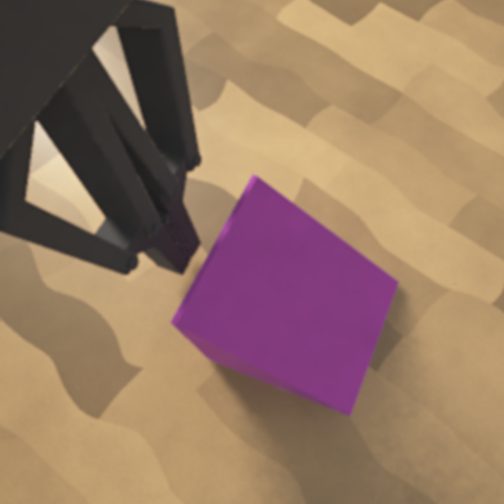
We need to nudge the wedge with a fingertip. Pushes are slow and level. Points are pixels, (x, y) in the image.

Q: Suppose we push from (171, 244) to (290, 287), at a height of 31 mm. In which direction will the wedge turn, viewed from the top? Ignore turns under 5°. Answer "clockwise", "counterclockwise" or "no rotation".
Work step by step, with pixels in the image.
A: In the image, it goes mostly right.
The center of mass is at (282, 299). Projected to the push's height, it's at (279, 284).
The push's line passes through the center of mass.
Pushing right, through the center of mass, slides it with almost no turn.
Answer: no rotation
